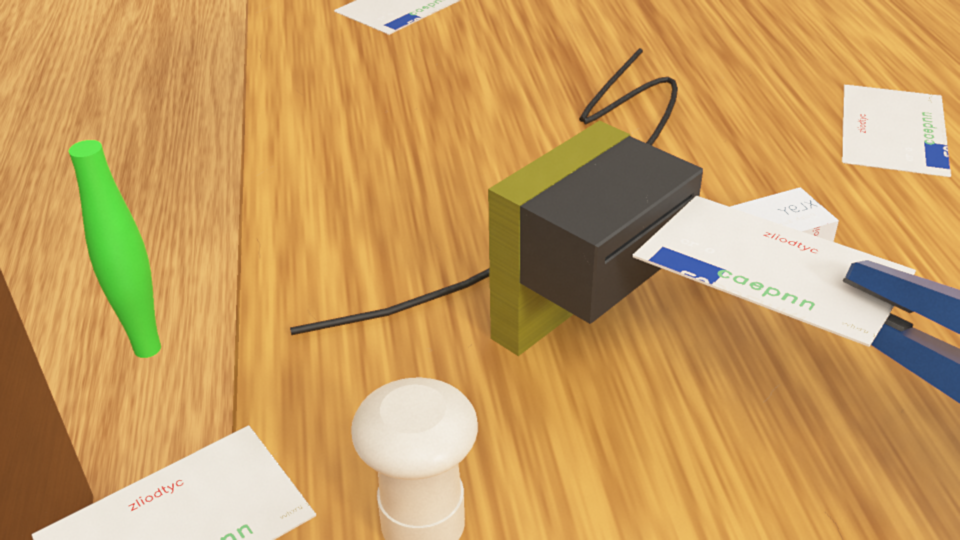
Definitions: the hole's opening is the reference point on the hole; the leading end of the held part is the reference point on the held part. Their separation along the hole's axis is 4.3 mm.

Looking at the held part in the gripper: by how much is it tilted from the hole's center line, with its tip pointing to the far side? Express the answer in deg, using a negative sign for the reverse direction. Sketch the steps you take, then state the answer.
Tip at (665, 224)
50 mm back along its center line: (792, 270)
If it were straight, that would be at (782, 282)
The difference has a component of 5.2 px to the far side
At about 0.91 px/mm, that's 5.2 / 0.91 = 5.7 mm
Its back end leans asin(5.7 / 50) = 7° that way, so its tip points to the near side
Final answer: -7
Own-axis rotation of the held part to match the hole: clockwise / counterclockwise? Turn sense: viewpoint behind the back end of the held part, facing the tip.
counterclockwise
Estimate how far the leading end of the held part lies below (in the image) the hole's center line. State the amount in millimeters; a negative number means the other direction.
-3.1
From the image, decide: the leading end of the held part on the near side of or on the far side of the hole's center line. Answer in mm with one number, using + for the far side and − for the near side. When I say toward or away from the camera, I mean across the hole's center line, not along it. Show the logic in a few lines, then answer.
Tip at (665, 224), hole at (651, 226)
Gap along the axis ≈ 4.3 mm
Pushed straight in, it lands at (656, 220)
Its miss has a component of 1.6 px to the far side
Scale that way ≈ 1.15 px/mm
Offset = 1.6 / 1.15 = 1.4 mm
Final answer: 1.4
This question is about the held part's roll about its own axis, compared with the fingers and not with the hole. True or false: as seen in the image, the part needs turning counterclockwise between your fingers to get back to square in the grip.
False
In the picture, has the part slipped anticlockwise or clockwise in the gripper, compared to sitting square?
anticlockwise
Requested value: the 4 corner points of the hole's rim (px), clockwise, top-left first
(606, 257), (692, 194), (692, 198), (606, 261)
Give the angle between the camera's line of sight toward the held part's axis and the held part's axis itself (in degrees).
72
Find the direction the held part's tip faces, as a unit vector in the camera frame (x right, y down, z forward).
[-0.82, -0.34, 0.46]
